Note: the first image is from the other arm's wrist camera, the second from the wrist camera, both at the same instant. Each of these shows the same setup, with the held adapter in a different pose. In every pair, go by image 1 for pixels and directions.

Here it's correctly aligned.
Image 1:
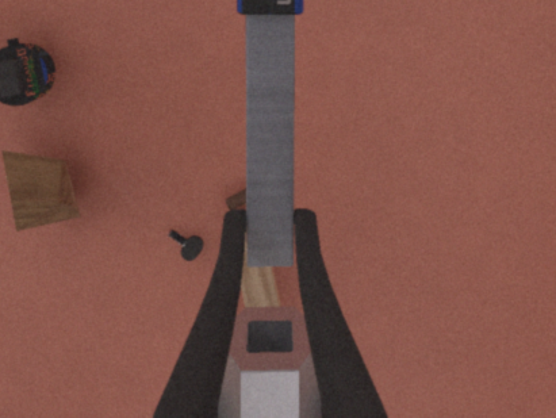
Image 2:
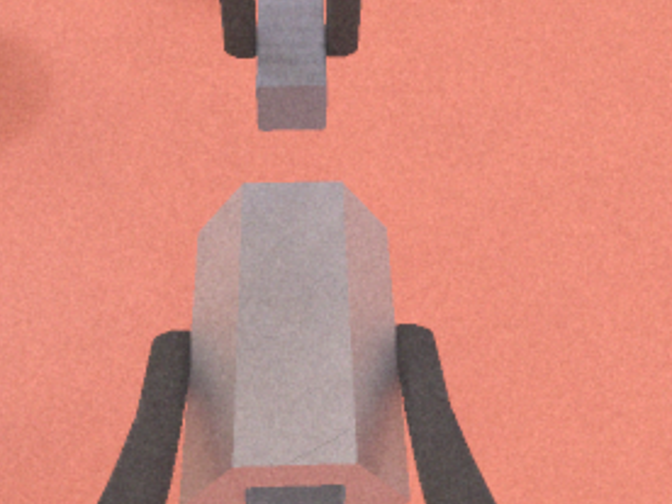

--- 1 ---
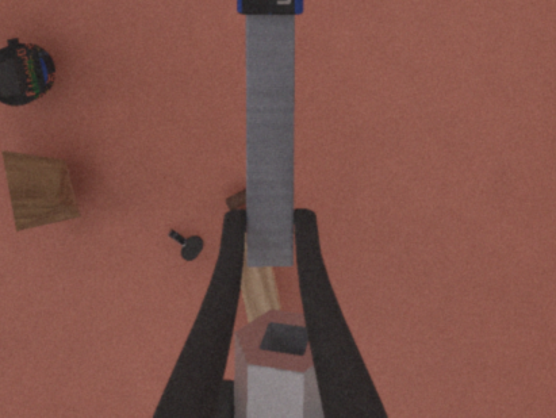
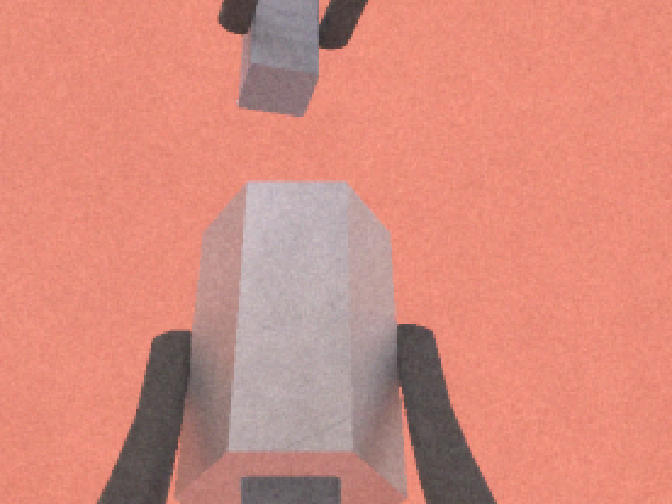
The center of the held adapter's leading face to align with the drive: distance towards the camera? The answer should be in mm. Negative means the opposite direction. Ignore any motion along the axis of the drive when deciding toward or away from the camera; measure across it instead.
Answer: +2.0

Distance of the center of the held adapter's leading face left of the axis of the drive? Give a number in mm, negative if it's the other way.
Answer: -4.6
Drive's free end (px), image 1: (270, 253)
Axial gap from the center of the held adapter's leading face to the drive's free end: 27.2 mm

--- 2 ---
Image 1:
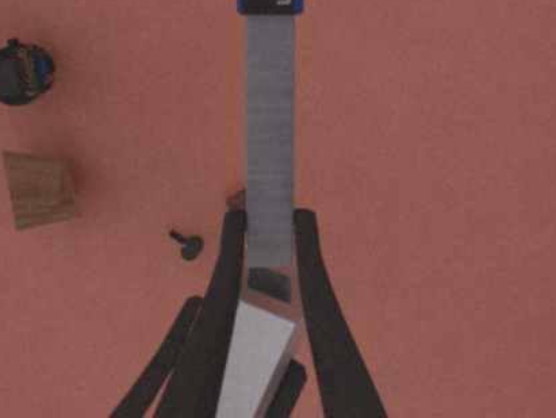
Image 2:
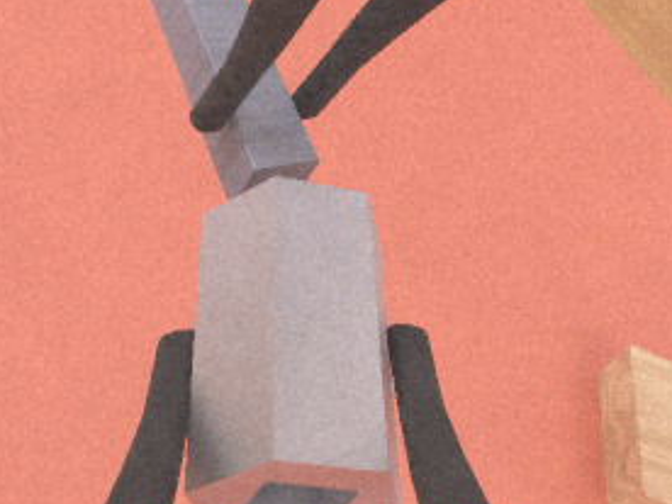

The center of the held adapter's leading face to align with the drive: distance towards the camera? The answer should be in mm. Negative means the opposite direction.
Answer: -0.2

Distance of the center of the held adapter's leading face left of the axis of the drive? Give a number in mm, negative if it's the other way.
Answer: 0.0
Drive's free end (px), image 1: (270, 253)
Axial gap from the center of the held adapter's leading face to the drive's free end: 8.4 mm

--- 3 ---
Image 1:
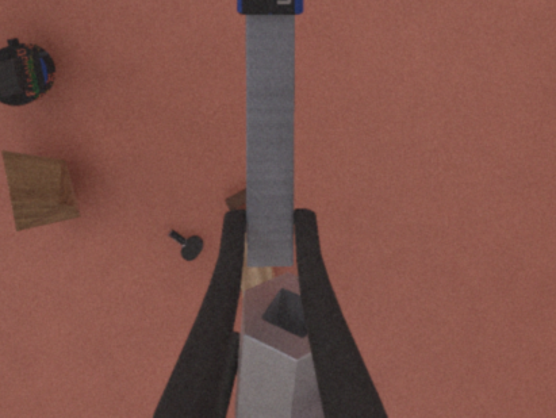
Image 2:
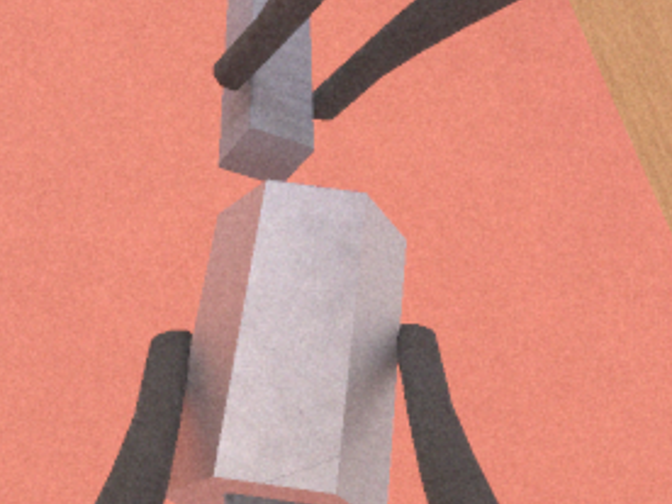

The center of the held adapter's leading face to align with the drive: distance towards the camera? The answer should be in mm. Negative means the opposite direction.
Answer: -4.7

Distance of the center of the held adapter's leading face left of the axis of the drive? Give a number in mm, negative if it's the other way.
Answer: -6.2
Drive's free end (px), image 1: (270, 253)
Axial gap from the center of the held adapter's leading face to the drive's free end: 14.3 mm

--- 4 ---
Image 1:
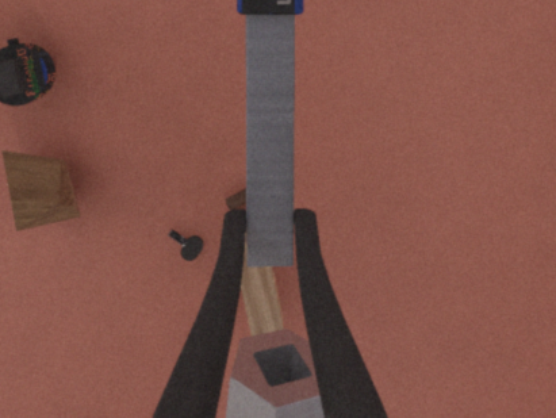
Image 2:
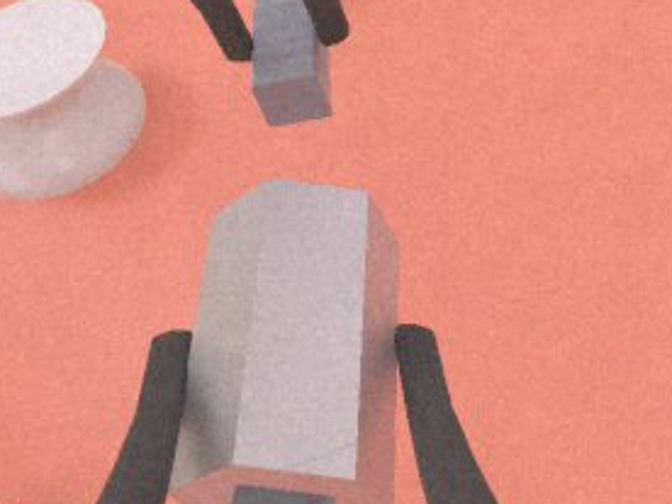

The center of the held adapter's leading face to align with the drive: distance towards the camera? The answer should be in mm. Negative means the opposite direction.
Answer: -4.2

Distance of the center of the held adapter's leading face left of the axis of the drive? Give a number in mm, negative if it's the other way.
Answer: -3.4
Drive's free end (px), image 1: (270, 253)
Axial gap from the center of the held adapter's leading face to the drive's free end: 30.4 mm
